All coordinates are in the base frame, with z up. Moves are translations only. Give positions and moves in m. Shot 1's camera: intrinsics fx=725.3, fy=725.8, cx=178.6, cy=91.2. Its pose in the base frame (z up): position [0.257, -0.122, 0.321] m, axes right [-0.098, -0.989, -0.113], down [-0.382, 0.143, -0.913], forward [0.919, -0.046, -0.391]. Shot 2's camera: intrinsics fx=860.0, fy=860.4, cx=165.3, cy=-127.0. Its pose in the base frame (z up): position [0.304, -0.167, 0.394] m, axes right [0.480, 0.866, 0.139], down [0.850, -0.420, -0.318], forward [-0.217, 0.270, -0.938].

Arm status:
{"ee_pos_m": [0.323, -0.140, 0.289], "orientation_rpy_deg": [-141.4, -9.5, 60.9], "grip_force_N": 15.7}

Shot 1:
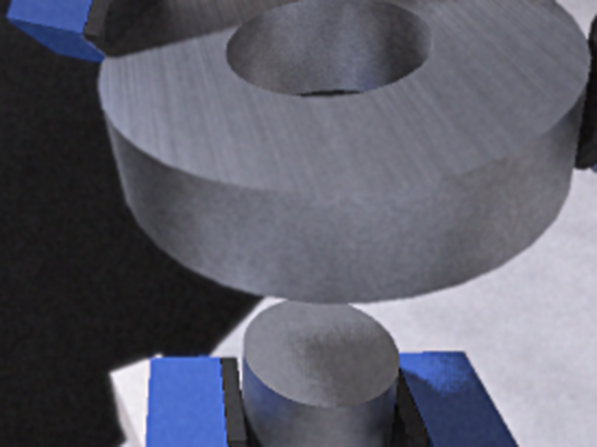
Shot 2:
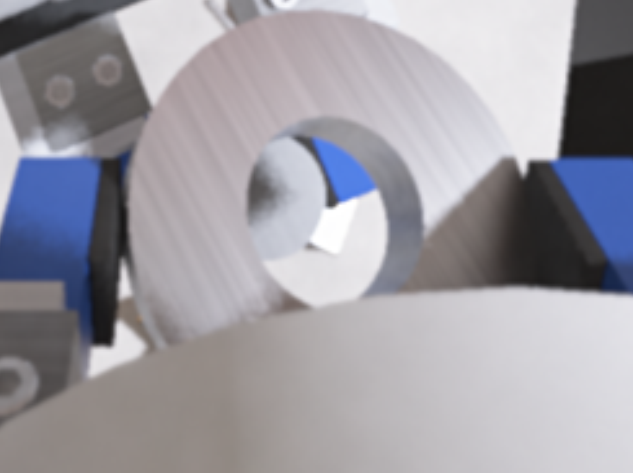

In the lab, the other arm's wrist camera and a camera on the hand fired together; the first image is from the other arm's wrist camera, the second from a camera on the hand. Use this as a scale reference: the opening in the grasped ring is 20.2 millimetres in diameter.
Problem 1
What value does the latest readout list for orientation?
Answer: [-141.4, -9.5, 60.9]
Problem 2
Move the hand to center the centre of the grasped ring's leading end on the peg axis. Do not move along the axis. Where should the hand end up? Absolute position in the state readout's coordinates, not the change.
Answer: [0.322, -0.140, 0.289]
